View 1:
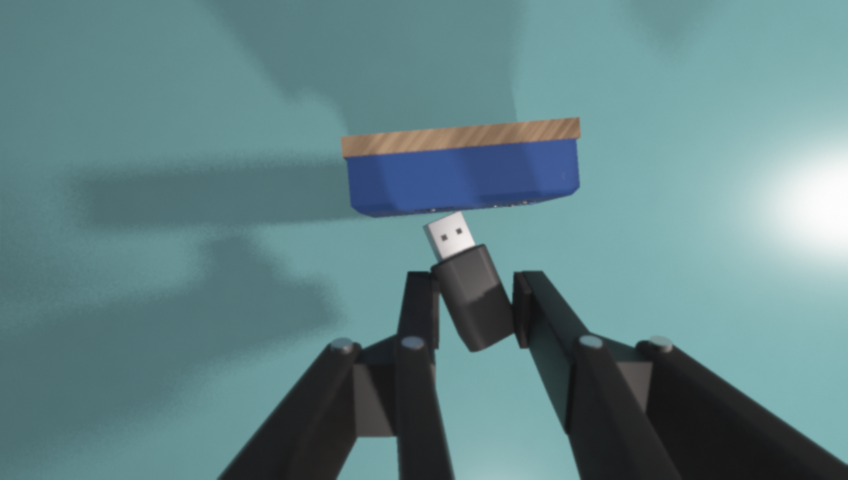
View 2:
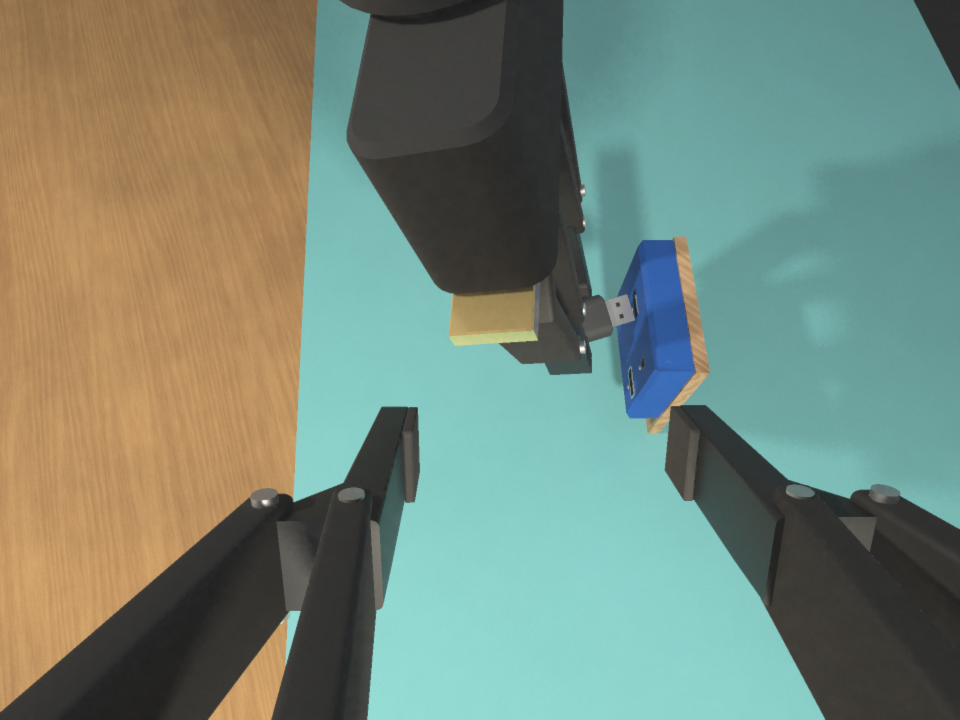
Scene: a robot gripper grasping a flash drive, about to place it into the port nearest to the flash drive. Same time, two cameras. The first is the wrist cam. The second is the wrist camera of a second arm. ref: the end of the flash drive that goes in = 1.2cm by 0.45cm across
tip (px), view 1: x=441, y=218
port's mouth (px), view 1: x=432, y=209
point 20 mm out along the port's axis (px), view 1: x=437, y=274
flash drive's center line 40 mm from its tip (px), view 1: x=494, y=340
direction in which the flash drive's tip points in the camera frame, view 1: [-0.40, -0.92, 0.00]
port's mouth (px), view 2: x=635, y=303
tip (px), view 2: x=629, y=307
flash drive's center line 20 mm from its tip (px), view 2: x=588, y=320
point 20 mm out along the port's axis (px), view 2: x=590, y=303
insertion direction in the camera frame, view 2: [1.00, 0.00, 0.02]
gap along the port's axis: 3.0 mm
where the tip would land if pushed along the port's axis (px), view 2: x=636, y=307
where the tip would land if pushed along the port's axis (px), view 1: x=440, y=208
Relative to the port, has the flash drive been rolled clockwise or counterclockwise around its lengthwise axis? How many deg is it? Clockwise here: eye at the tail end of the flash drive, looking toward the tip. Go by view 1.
clockwise, 21°
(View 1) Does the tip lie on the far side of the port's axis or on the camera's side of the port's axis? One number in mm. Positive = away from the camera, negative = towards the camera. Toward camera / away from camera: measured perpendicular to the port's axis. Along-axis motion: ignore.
-0.4
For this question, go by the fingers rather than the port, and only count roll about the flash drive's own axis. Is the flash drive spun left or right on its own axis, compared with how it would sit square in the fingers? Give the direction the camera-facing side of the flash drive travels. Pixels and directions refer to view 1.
right
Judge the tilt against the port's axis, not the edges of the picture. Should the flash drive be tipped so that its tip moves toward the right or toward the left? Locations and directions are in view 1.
Its tip should move toward the right.
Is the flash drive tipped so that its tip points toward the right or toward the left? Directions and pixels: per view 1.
Its tip points toward the left.
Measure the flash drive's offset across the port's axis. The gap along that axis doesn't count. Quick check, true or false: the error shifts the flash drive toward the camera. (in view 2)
True
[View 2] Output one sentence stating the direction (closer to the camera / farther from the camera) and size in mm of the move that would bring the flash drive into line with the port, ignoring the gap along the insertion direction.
Move it 1.7 mm farther from the camera.
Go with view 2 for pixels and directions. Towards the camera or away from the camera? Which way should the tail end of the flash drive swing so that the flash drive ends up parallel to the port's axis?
away
